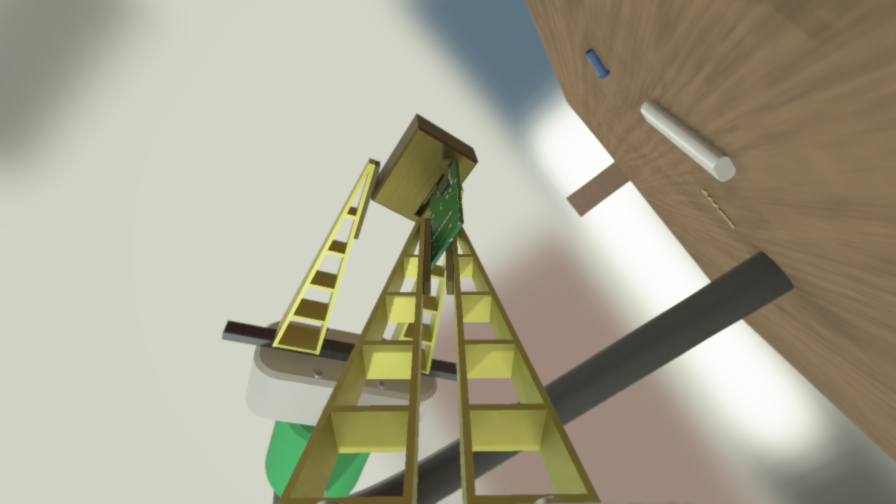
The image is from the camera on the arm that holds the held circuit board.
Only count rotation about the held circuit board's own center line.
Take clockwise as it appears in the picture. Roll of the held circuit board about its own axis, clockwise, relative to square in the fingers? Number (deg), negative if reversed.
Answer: 30.1
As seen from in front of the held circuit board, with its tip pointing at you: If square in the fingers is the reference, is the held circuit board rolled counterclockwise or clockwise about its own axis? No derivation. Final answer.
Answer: counterclockwise
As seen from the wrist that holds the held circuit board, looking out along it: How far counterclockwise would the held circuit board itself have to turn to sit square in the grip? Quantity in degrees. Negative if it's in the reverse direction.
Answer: 30.1
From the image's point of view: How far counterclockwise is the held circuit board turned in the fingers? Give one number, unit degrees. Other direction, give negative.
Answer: -30.1
